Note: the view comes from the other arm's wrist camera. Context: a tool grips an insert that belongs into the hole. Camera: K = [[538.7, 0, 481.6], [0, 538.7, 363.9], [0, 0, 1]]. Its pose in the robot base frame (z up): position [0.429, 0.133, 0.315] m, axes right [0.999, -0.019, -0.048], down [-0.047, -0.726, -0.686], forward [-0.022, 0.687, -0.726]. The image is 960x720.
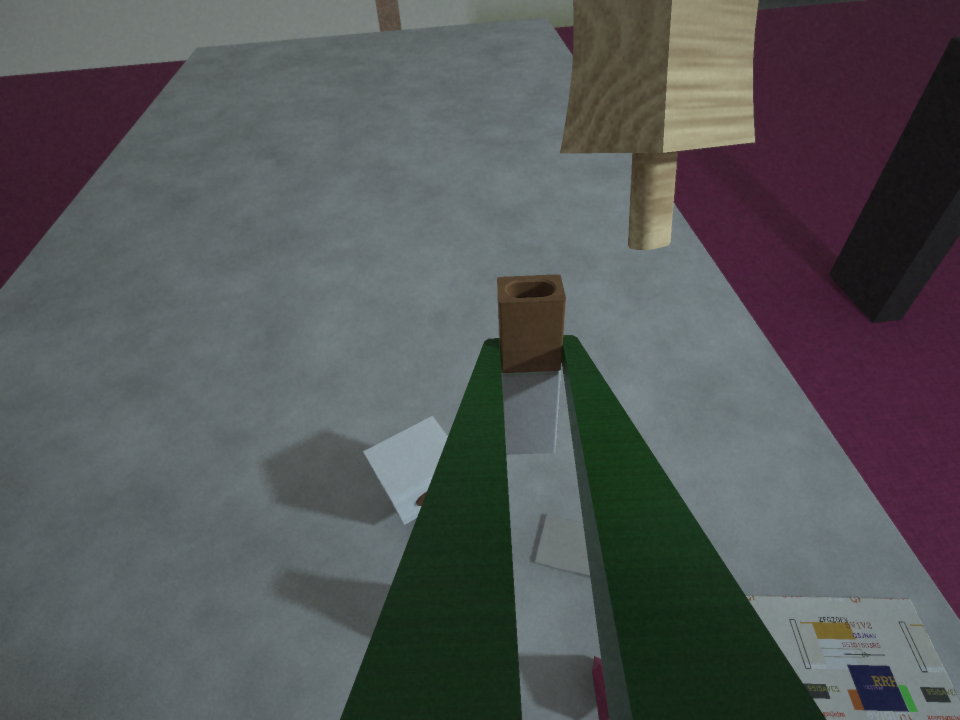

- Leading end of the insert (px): (649, 245)
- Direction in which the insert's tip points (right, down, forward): [0.06, 0.92, 0.40]

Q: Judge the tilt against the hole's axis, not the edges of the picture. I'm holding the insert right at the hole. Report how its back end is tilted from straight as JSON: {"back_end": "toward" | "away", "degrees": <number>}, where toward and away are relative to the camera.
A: {"back_end": "away", "degrees": 17}

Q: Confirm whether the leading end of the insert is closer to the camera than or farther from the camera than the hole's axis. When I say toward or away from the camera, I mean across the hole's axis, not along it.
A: Farther

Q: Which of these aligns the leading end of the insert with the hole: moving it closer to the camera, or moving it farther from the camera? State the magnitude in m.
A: Closer, 0.0078 m
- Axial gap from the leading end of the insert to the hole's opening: 0.0084 m
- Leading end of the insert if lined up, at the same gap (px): (531, 256)
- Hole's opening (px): (530, 288)

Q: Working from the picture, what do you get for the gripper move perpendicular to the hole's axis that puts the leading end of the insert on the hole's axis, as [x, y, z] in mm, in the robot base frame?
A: [-26.8, -2.2, 0.3]

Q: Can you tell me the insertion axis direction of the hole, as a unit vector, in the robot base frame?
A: [-0.01, -0.09, -1.00]
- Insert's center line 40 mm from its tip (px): (662, 41)
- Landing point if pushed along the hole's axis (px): (643, 277)

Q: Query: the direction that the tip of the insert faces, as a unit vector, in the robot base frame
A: [0.01, -0.39, -0.92]

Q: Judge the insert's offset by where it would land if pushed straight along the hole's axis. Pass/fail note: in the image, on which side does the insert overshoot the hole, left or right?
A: Right

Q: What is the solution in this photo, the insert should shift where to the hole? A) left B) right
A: A

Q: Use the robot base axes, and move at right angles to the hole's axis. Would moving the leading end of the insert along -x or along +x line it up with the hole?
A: -x
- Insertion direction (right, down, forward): [0.04, 0.75, 0.66]
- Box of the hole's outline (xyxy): [506, 279, 554, 296]

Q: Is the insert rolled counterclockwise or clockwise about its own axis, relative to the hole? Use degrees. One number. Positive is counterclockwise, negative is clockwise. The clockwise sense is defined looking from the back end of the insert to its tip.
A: 35

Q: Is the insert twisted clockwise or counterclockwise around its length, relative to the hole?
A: Counterclockwise

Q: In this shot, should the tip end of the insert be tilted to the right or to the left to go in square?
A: It should be tilted to the left.

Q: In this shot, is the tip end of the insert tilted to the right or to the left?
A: It's tilted to the right.
